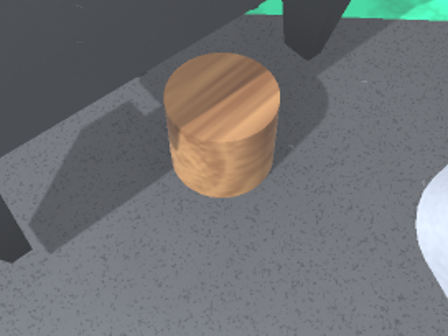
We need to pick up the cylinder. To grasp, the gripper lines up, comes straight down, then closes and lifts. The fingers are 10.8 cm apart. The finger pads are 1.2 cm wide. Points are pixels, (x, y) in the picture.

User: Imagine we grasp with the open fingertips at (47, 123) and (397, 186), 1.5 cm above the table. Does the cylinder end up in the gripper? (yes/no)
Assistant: yes
